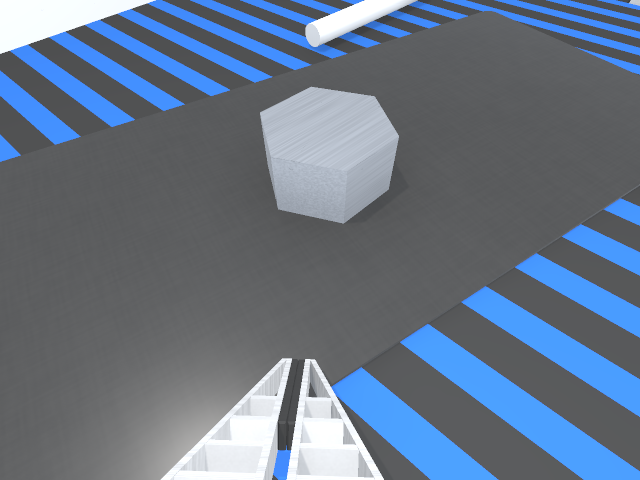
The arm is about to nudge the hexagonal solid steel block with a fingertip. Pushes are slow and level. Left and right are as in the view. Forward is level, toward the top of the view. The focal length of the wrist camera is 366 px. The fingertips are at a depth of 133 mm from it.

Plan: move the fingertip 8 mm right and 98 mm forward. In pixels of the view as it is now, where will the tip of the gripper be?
(320, 182)

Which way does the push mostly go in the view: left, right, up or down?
up

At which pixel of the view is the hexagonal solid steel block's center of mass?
(326, 152)

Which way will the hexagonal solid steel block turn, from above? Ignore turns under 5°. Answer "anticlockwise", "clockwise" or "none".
none

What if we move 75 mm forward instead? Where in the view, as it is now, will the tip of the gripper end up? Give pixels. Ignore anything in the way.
(304, 215)

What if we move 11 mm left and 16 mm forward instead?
(270, 329)

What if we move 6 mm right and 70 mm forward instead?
(316, 222)
